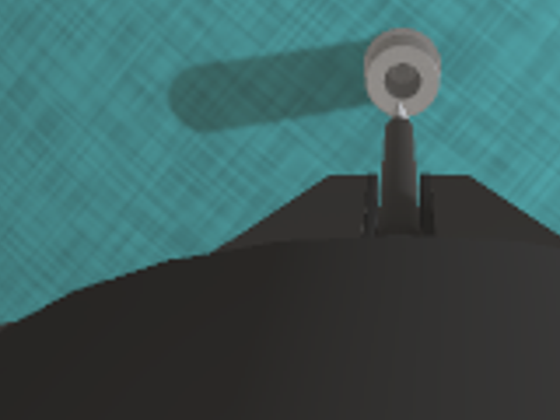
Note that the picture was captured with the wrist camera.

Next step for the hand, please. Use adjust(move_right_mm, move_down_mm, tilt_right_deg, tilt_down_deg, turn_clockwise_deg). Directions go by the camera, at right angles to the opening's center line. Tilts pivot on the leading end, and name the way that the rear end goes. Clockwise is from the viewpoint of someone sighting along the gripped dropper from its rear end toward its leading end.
adjust(1.1, 0.5, 0, 0, 0)

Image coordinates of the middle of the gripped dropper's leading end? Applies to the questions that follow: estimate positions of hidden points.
(399, 103)

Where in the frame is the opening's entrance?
(402, 81)

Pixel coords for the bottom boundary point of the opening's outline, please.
(402, 99)

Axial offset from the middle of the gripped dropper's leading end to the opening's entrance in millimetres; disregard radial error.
Unclear from nearly end-on: roughly 19 to 47 mm. A side view would settle it.

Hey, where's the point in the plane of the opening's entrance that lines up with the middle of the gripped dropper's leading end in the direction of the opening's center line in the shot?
(399, 80)

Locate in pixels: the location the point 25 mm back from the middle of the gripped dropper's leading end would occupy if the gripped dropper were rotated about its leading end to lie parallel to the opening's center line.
(399, 122)
